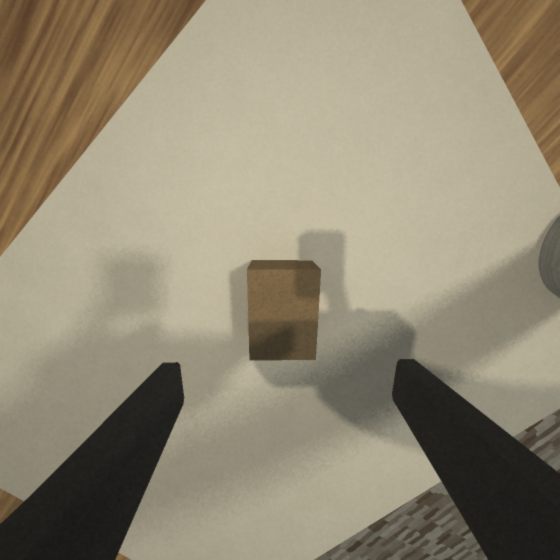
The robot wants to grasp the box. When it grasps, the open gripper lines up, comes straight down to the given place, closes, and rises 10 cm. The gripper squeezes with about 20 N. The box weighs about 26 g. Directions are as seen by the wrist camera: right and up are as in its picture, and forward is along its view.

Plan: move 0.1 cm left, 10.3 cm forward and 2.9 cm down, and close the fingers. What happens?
The fingers miss it, and close on air.
